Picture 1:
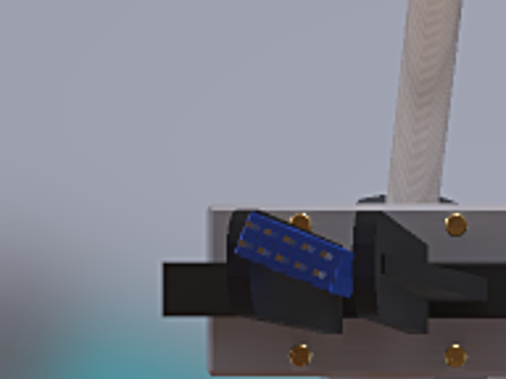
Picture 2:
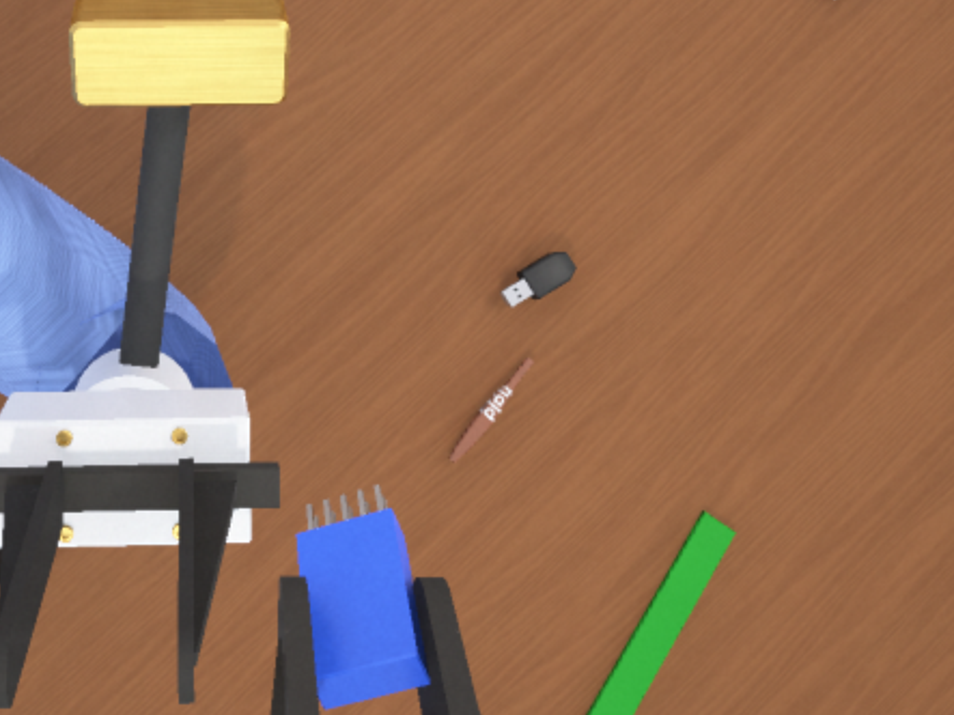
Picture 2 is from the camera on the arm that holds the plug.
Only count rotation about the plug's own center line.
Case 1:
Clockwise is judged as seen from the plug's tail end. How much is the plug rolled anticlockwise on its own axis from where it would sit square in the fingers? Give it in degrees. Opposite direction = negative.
21
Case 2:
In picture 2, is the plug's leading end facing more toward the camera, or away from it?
away
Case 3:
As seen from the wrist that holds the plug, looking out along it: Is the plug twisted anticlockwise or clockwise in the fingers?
anticlockwise
